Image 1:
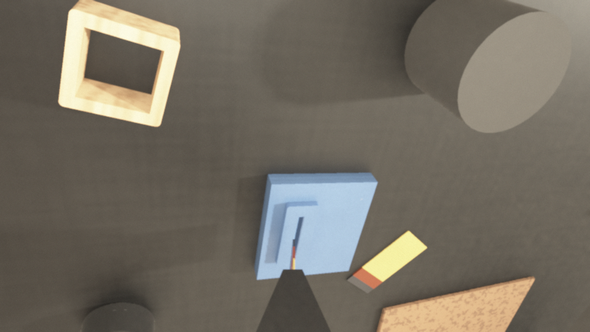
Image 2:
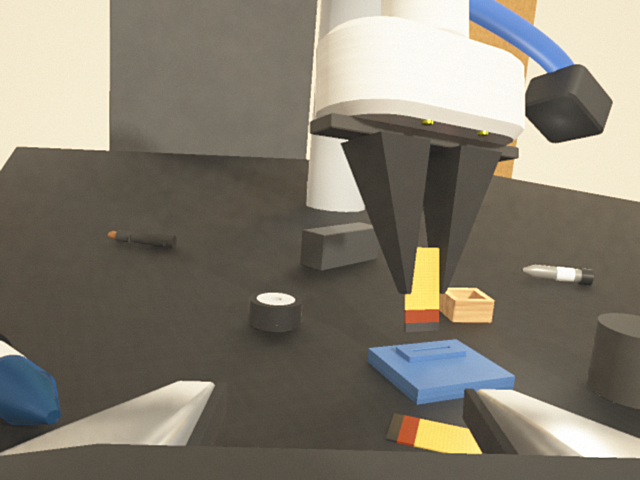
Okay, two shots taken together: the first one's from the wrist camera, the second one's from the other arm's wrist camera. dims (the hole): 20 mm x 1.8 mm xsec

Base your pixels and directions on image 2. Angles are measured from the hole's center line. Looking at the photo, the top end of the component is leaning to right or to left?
left

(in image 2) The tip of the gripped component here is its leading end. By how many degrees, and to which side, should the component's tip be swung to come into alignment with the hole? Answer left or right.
7 degrees, left

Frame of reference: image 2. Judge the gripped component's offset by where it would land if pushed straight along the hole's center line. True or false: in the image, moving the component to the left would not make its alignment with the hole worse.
False

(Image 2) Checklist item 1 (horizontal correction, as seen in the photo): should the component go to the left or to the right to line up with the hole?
Right

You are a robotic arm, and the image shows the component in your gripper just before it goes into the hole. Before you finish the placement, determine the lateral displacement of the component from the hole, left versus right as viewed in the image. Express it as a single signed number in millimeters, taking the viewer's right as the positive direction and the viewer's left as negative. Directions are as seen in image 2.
-5.1 mm

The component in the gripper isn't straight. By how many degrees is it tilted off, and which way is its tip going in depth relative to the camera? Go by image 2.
13°, tip toward the camera
